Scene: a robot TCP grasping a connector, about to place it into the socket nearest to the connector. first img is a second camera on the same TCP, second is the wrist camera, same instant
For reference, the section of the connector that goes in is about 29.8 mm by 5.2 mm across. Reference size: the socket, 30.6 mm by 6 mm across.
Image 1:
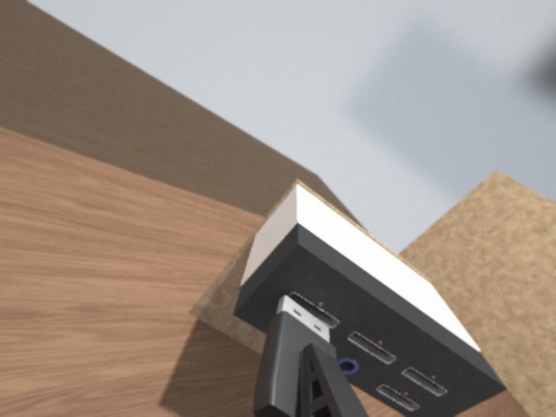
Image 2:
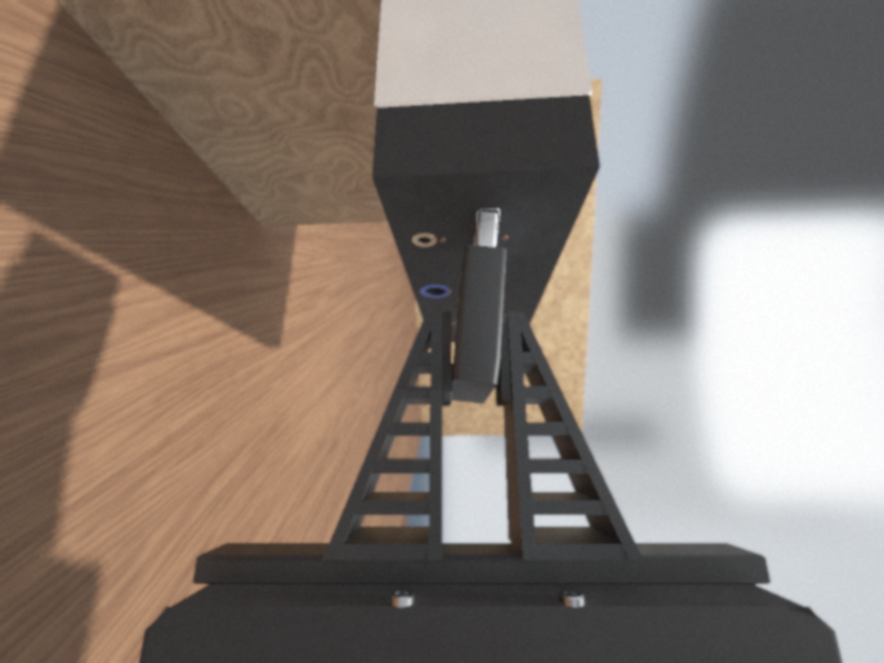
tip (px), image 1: (304, 314)
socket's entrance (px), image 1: (313, 310)
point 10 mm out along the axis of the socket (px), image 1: (314, 326)
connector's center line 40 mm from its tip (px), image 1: (297, 407)
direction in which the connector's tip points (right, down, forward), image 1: [0.15, -0.44, 0.89]
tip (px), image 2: (482, 241)
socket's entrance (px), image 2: (486, 237)
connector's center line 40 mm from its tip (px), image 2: (472, 368)
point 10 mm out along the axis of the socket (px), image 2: (487, 266)
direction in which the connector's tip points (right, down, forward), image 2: [0.10, -0.94, 0.33]
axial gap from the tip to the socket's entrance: 4 mm
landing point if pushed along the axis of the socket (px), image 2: (482, 230)
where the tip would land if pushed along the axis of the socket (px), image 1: (304, 307)

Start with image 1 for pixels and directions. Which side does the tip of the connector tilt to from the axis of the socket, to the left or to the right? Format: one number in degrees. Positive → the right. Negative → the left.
+5

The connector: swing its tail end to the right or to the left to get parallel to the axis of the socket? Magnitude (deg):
right, 5°

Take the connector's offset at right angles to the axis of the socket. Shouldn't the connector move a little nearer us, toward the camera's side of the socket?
No

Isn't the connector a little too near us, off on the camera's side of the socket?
Yes

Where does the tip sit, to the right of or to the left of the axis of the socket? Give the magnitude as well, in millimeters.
left, 4 mm

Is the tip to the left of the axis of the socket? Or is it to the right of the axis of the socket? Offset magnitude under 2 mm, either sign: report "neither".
left

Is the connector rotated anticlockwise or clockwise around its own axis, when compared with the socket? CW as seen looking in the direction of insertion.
clockwise

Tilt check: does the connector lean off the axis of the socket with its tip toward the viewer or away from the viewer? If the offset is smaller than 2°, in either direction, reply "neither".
toward

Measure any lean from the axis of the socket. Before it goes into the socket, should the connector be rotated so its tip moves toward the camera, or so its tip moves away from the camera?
It should be rotated so its tip moves away from the camera.
